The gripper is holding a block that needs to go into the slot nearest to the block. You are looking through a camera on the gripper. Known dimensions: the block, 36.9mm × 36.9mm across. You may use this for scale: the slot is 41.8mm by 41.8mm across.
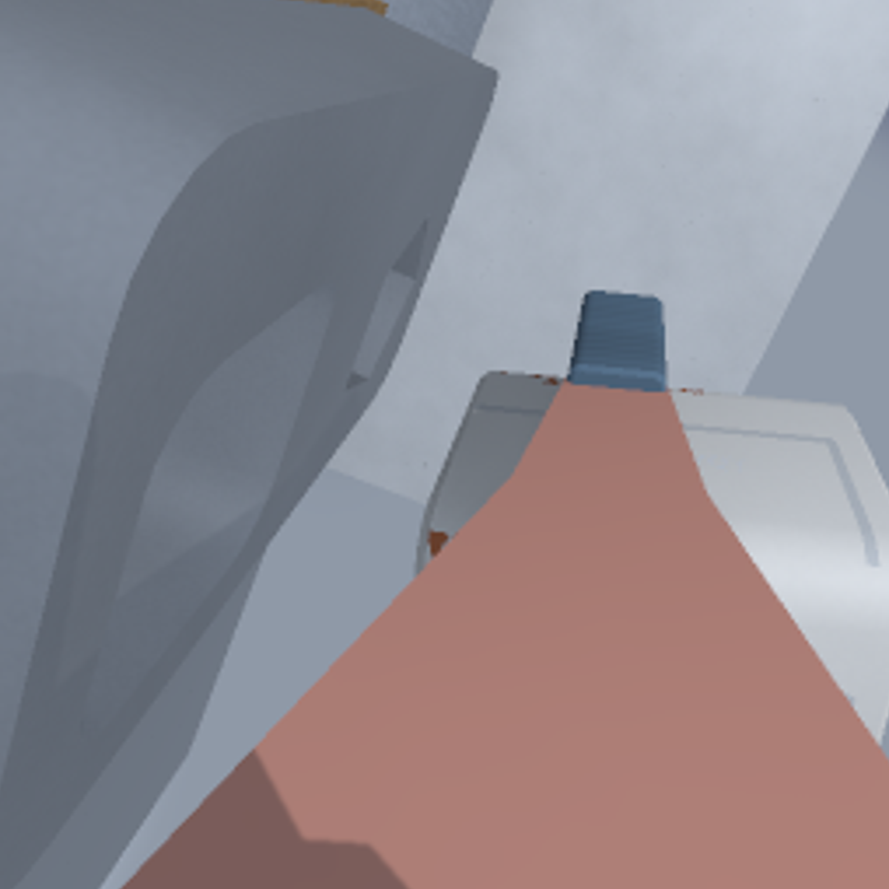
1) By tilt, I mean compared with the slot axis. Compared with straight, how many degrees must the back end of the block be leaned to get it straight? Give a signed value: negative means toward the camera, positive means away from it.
+12°
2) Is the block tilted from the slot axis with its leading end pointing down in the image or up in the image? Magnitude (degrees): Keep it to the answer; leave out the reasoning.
down, 15 deg
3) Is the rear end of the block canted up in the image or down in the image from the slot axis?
up
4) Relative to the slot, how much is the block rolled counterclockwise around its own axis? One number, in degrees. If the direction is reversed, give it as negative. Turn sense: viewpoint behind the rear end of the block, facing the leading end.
3
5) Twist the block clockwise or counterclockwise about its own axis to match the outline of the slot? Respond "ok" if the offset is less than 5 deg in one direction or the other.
ok
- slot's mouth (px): [226, 486]
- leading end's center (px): [454, 568]
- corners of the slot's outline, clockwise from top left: [170, 402], [349, 263], [256, 531], [63, 783]
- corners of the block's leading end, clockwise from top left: [486, 362], [479, 589], [416, 817], [413, 535]
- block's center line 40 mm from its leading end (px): [807, 599]
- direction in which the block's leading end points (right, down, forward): [-0.99, -0.10, -0.05]
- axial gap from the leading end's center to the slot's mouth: 25.7 mm
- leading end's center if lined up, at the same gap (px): [454, 569]
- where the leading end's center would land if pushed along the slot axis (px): [227, 485]
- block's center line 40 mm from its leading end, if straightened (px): [770, 685]
